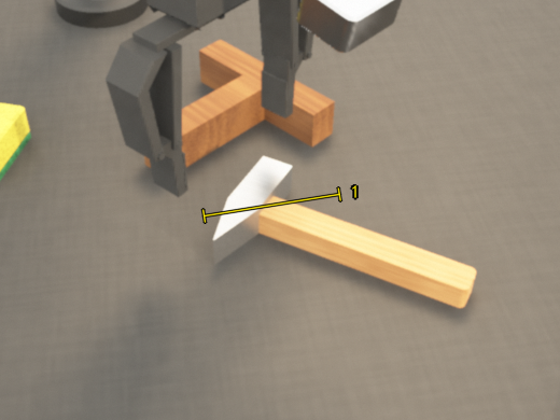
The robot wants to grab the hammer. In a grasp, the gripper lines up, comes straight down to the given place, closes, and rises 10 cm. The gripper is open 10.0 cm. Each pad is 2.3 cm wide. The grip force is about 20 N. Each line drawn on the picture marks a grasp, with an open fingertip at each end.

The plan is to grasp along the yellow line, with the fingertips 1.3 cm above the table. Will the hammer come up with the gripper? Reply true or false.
true
